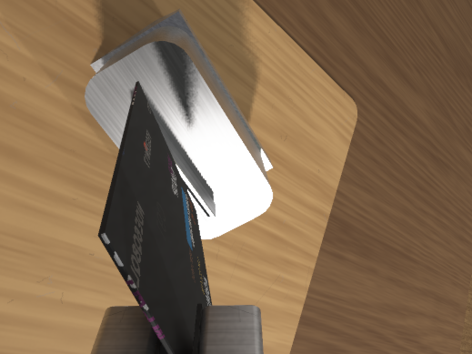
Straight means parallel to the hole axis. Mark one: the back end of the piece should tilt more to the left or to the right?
left
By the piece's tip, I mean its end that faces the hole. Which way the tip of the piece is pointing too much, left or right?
It points too much to the left.
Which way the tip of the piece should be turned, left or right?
It should be turned to the right.
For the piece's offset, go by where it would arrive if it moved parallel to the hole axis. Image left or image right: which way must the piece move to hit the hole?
Image right
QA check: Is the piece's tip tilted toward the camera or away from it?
The tip is tilted 4.7° away from the camera.
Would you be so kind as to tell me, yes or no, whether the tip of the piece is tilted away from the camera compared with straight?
Yes
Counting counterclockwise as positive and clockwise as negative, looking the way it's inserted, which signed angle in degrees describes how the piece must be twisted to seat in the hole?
11.2°
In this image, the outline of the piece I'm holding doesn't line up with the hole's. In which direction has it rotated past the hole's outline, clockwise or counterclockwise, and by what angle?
Clockwise, 11.2°.
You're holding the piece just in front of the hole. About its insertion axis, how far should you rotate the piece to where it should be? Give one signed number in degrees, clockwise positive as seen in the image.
-11.2°
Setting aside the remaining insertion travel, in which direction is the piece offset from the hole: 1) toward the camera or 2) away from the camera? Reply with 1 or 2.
1
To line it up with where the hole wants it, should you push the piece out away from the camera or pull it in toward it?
Push out
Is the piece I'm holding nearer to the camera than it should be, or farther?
It's nearer than it should be.
